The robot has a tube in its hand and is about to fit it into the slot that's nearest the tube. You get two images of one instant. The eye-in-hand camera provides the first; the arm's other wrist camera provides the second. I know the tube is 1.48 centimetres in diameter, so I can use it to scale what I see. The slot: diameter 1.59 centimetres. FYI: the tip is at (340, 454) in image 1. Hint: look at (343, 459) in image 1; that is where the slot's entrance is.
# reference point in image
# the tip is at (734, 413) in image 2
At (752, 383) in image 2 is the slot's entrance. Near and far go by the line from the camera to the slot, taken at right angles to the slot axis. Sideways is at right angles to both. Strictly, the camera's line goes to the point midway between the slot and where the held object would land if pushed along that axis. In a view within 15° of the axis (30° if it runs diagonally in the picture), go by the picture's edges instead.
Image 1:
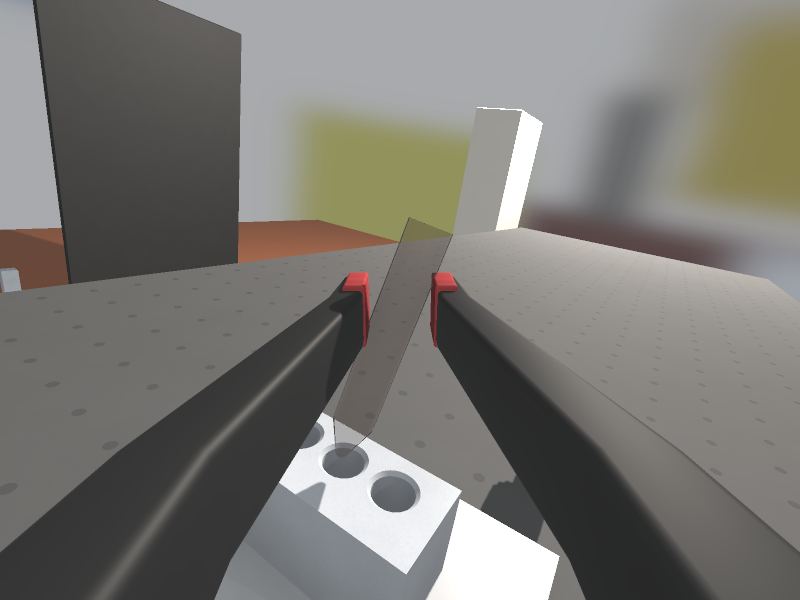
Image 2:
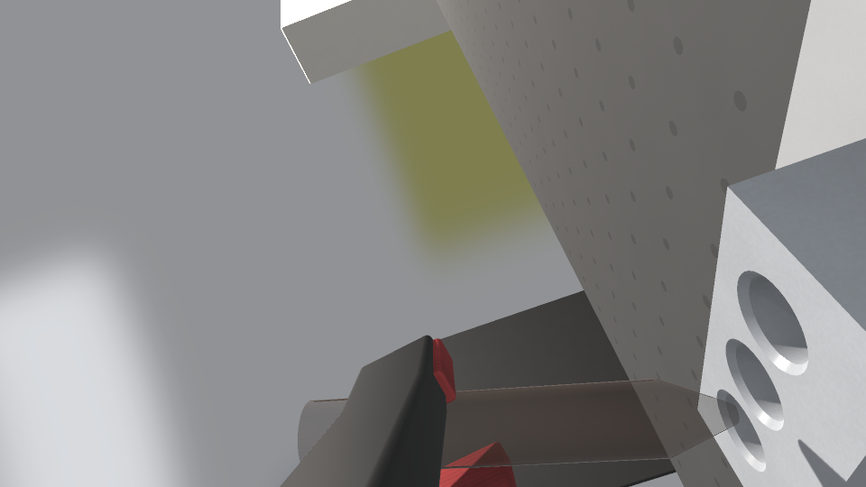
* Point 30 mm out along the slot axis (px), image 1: (352, 389)
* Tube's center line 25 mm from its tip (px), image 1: (365, 392)
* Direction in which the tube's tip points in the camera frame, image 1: [-0.36, 0.91, 0.20]
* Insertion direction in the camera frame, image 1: [-0.15, 0.94, 0.32]
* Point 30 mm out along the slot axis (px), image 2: (608, 429)
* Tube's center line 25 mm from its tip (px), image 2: (600, 421)
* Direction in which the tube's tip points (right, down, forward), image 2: [0.99, -0.10, -0.12]
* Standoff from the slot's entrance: 7.0 mm
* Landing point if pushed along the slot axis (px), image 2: (770, 402)
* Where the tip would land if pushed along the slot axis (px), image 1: (338, 470)
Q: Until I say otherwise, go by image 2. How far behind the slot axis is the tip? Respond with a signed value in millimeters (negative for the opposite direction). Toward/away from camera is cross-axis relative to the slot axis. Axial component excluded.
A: -3.8
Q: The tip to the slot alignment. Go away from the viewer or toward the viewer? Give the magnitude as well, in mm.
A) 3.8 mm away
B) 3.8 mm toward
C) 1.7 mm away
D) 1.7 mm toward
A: A
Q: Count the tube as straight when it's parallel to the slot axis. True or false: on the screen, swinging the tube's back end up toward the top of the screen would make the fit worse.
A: True
